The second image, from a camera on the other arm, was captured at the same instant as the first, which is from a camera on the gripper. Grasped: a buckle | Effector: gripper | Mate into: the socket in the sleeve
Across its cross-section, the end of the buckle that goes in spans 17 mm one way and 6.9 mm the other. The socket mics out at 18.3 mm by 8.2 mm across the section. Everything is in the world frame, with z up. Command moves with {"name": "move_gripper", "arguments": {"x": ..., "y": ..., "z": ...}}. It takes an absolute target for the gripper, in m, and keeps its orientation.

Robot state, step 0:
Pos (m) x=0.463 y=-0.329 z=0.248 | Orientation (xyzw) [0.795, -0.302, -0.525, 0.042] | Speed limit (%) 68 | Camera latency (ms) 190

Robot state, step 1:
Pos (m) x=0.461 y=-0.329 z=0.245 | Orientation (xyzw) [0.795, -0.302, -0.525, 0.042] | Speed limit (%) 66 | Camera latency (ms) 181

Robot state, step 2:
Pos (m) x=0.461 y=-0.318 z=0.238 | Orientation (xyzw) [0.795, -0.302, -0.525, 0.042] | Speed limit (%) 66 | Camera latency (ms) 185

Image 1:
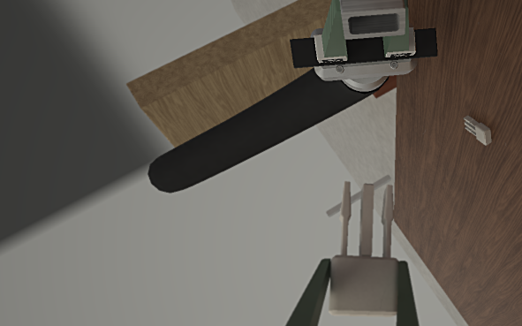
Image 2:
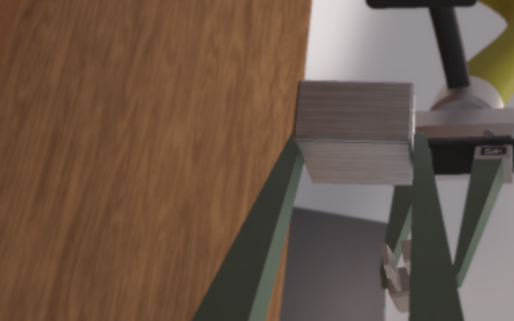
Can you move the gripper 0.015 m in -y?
{"name": "move_gripper", "arguments": {"x": 0.461, "y": -0.333, "z": 0.238}}
